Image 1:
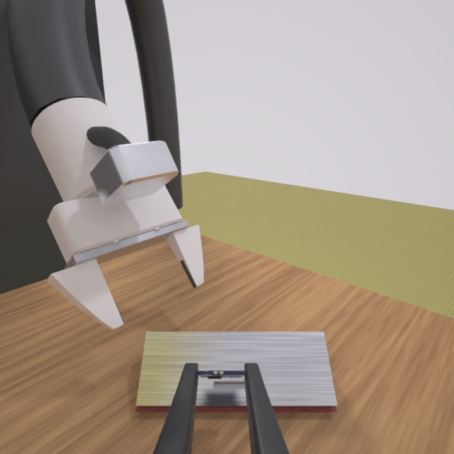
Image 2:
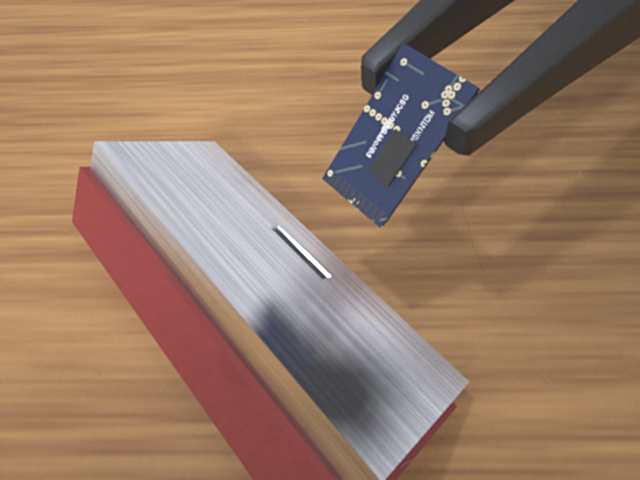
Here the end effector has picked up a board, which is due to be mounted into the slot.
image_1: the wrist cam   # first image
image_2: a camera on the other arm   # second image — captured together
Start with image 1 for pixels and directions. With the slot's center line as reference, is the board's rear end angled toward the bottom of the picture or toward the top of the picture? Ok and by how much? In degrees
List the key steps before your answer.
Tip at (221, 376)
30 mm back along its center line: (221, 373)
If it were straight, that would be at (221, 362)
The difference has a component of 10.9 px toward the bottom of the picture
At about 2.14 px/mm, that's 10.9 / 2.14 = 5.1 mm
Its rear end leans asin(5.1 / 30) = 10° that way, so its tip points toward the top of the picture
Answer: down, 10 degrees
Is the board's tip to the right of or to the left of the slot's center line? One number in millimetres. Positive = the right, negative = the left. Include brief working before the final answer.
Tip at (221, 376), slot at (233, 384)
Gap along the axis ≈ 24.0 mm
Pushed straight in, it lands at (221, 384)
Its miss has a component of 12.2 px to the left
Scale that way ≈ 1.59 px/mm
Offset = 12.2 / 1.59 = 7.7 mm
Answer: -7.7
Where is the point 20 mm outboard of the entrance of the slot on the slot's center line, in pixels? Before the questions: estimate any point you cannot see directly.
(234, 377)
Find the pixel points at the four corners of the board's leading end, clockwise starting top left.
(201, 374), (241, 374), (241, 377), (201, 377)
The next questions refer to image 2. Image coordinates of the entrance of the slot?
(299, 251)
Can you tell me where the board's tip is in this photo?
(351, 202)
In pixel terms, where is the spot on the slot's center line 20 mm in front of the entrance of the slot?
(325, 198)
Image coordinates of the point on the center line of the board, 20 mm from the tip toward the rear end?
(392, 138)
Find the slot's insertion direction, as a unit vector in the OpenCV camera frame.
[-0.40, 0.76, 0.51]
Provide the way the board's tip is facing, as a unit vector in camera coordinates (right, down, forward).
[-0.50, 0.78, 0.37]
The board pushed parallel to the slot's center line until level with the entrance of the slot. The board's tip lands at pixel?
(316, 267)
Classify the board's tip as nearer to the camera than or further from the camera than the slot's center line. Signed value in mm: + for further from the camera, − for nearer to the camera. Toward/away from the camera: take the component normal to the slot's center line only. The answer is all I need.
-3.6
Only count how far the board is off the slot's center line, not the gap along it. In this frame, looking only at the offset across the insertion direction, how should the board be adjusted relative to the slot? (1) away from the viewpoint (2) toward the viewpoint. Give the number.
1
